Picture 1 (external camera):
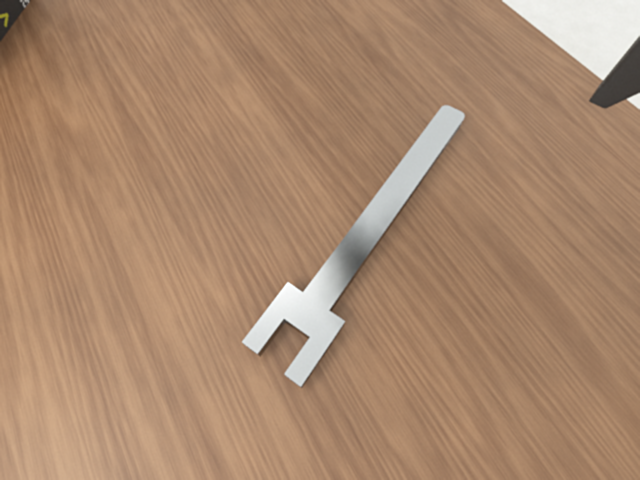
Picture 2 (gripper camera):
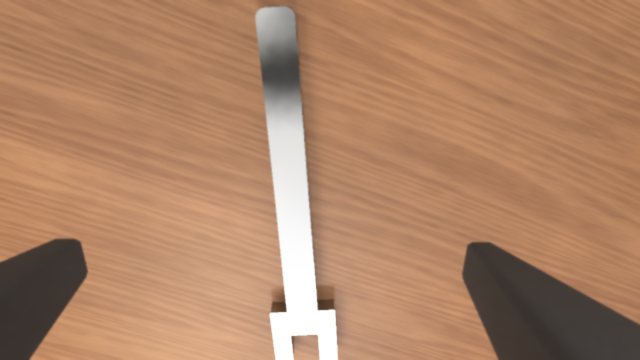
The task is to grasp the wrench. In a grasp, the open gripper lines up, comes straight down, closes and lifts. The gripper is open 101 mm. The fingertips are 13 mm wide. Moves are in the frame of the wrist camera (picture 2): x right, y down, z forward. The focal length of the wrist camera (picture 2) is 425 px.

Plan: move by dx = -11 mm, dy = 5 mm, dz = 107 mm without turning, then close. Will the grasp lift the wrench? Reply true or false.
true

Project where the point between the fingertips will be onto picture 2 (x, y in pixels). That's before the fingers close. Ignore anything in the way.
(276, 230)

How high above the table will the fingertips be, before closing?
6 mm
